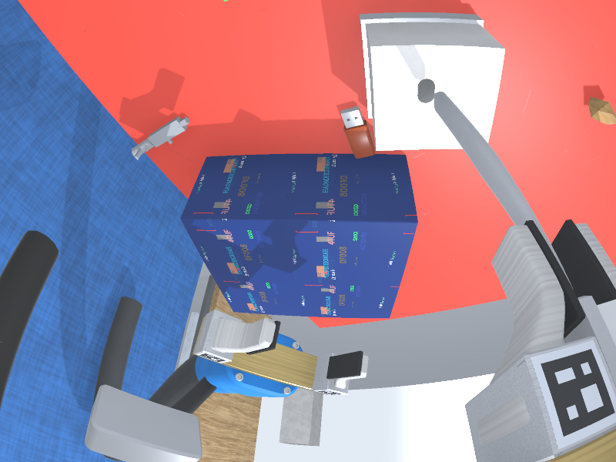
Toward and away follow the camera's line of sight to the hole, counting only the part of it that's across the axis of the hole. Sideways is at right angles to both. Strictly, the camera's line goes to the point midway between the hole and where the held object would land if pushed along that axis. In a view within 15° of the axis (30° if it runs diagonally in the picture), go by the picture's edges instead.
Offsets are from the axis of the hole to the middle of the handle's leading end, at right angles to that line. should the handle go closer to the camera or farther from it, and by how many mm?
farther from the camera, 1 mm
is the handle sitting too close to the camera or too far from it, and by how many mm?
too close to the camera, 1 mm
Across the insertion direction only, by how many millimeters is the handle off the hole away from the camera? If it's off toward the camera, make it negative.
-1 mm
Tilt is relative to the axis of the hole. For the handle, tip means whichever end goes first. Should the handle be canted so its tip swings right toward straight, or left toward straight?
Right
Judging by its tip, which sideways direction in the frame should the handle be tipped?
Right
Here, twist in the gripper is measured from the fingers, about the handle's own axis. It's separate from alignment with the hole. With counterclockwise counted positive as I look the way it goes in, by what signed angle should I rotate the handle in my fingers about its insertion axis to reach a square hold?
-8°
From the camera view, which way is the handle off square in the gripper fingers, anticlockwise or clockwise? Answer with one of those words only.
anticlockwise
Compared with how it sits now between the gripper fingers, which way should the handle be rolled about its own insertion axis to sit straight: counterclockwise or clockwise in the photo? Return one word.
clockwise
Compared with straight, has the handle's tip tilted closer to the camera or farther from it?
Farther from the camera.
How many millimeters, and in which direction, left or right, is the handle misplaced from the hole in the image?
3 mm, right
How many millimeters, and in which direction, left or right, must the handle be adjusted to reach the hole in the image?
3 mm, left
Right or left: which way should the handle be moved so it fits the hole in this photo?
left
